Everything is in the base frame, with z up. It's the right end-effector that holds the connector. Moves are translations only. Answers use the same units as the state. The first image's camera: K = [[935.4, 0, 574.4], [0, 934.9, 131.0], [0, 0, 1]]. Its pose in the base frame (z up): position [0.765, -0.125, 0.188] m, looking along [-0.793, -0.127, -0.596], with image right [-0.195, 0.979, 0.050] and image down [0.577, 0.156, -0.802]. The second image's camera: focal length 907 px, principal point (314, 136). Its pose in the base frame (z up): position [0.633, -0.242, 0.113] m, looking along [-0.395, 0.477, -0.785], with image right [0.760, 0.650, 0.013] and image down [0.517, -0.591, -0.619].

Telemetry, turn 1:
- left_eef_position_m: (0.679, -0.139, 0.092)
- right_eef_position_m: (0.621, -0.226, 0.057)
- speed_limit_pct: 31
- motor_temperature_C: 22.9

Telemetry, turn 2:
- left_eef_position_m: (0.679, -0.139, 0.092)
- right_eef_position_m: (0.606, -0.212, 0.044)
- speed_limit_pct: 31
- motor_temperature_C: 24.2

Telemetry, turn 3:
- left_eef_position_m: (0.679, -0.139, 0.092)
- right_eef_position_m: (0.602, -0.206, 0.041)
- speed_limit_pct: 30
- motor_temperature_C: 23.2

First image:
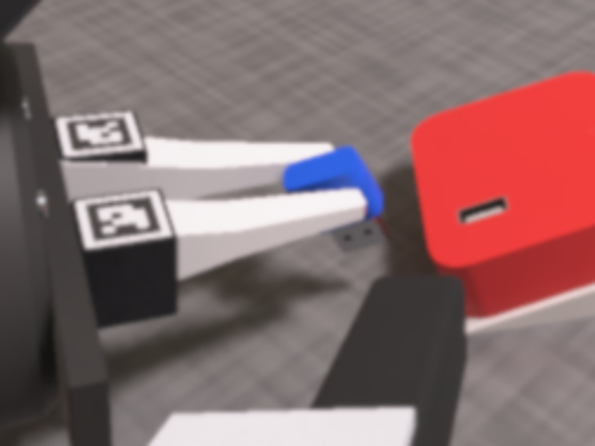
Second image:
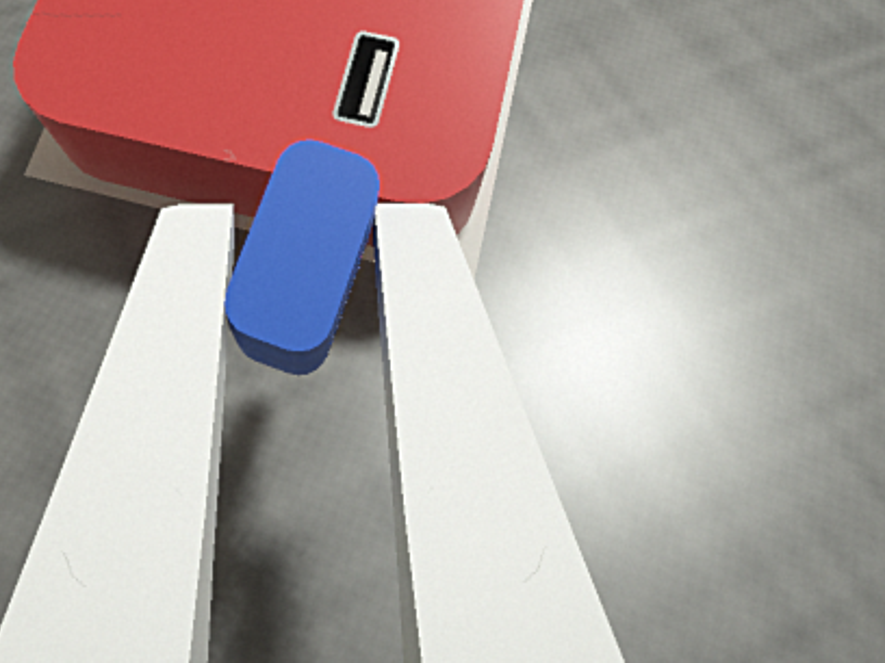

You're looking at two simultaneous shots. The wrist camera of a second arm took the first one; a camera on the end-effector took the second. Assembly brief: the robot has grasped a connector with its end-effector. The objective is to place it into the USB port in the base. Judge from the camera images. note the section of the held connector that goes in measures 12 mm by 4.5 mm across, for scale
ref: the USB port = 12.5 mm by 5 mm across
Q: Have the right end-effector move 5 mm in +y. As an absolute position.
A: (0.602, -0.201, 0.041)

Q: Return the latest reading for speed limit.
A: 30%

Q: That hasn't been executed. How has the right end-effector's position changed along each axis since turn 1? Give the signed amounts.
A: (-0.019, 0.020, -0.016)
